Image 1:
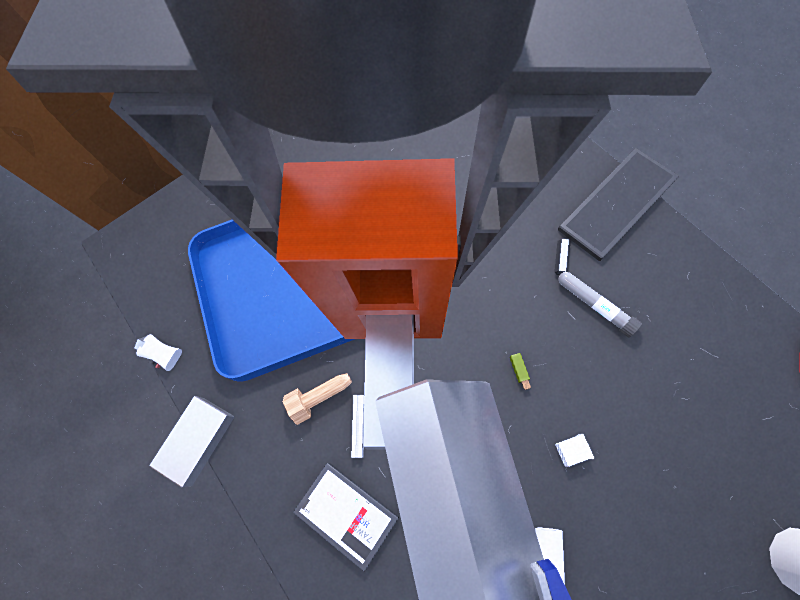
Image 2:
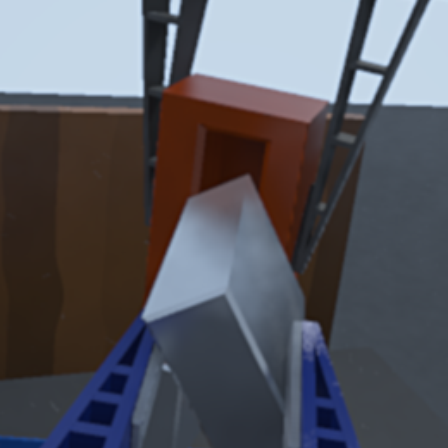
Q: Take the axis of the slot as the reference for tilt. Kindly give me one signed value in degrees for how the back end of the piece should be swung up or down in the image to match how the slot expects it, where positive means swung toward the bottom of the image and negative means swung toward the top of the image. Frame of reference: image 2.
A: +2.2°
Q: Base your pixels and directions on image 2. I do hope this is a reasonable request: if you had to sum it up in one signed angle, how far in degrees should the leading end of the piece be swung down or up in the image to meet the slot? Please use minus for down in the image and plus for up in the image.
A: +2.2°
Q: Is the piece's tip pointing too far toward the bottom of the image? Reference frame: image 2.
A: Yes
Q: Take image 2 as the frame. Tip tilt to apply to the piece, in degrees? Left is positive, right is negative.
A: -14.4°
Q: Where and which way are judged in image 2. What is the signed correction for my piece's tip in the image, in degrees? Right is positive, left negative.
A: 14.4°
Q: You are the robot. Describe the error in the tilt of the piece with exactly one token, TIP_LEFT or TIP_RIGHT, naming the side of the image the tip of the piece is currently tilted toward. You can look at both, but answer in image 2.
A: TIP_LEFT
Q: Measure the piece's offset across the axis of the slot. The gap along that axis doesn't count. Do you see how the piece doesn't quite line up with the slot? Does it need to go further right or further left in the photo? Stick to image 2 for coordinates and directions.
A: It needs to go further left.
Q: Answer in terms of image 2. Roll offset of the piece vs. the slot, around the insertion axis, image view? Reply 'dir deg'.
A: ccw 31.9
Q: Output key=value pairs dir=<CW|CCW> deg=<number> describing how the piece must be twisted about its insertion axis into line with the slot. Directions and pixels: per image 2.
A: dir=CW deg=31.9
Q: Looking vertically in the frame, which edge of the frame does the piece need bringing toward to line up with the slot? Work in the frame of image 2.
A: The top edge
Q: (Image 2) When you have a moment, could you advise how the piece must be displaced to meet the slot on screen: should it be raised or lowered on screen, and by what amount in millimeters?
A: Raised, 2 mm
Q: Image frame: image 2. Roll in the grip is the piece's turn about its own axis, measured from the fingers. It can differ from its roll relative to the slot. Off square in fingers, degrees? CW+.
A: -31.9°
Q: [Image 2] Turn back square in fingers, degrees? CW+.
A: +31.9°
